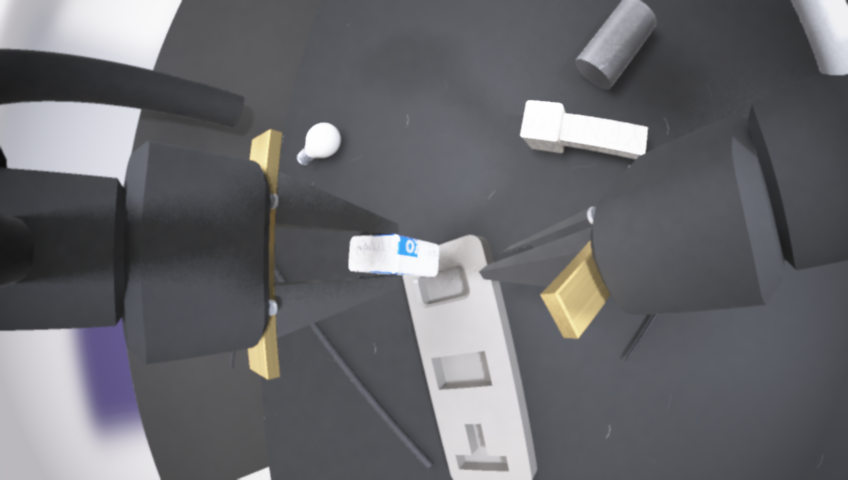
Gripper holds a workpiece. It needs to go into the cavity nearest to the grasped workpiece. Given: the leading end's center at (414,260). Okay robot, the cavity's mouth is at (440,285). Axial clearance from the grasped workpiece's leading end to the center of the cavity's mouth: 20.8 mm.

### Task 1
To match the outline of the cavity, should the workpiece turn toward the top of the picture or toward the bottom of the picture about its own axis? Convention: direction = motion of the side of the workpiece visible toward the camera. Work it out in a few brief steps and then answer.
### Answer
Across its leading end, its midline runs from (413,274) to (415,245)
Matched to the cavity, that would run from (416,274) to (411,246)
So it's rolled about 16° toward the bottom of the picture
Answer: up
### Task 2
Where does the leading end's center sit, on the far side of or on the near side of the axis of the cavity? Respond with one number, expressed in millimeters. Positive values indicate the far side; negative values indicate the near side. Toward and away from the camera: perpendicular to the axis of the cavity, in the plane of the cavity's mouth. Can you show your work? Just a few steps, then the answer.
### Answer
Leading end at (414,260), cavity at (440,285)
Gap along the axis ≈ 20.8 mm
Pushed straight in, it lands at (432,259)
Its miss has a component of 5.6 px to the far side
Scale that way ≈ 1.37 px/mm
Offset = 5.6 / 1.37 = 4.1 mm
Answer: 4.1
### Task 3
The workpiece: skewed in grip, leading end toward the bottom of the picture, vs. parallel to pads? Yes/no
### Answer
yes
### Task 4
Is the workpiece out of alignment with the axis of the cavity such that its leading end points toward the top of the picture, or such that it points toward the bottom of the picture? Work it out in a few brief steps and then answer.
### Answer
Leading end at (414,260)
30 mm back along its center line: (379,254)
If it were straight, that would be at (380,260)
The difference has a component of 5.7 px toward the top of the picture
At about 1.98 px/mm, that's 5.7 / 1.98 = 2.9 mm
Its rear end leans asin(2.9 / 30) = 6° that way, so its leading end points toward the bottom of the picture
Answer: down
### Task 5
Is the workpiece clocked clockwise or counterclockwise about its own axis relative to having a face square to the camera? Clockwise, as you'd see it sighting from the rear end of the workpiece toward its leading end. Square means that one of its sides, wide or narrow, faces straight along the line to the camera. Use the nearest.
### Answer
counterclockwise
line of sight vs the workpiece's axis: 36°
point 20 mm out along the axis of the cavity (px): (423,288)
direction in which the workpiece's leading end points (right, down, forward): [0.56, 0.11, 0.82]
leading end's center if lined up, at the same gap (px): (422,288)
